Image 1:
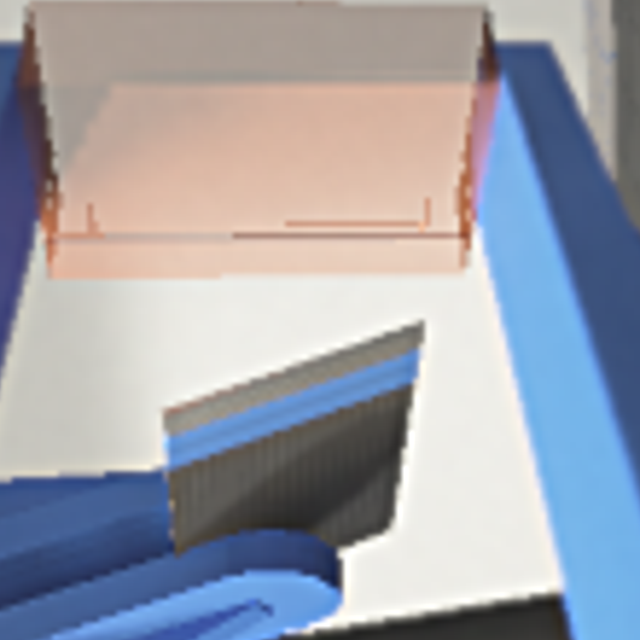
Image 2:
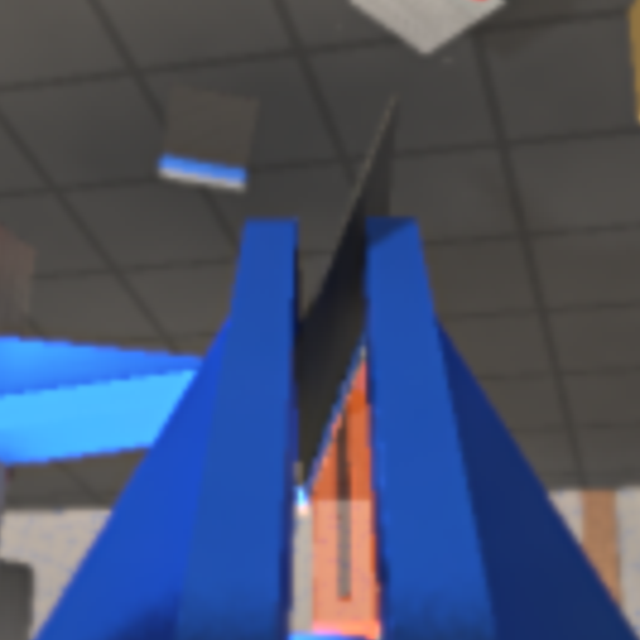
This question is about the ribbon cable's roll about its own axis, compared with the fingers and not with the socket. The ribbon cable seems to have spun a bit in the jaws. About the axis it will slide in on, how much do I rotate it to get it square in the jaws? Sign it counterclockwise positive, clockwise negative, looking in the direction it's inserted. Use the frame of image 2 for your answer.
20°
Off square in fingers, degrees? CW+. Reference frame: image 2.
+20°
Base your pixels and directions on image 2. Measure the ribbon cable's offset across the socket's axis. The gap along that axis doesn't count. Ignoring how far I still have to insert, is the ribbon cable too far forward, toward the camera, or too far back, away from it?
It's too far back.
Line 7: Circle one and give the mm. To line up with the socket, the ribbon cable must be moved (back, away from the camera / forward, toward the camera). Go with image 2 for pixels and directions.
Forward, toward the camera, 3.4 mm
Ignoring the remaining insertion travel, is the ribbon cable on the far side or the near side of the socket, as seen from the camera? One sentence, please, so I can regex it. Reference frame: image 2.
It is on the far side.
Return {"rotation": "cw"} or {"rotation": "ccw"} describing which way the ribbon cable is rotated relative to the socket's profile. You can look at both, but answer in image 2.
{"rotation": "cw"}
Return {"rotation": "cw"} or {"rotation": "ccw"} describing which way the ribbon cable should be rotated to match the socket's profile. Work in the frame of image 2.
{"rotation": "ccw"}
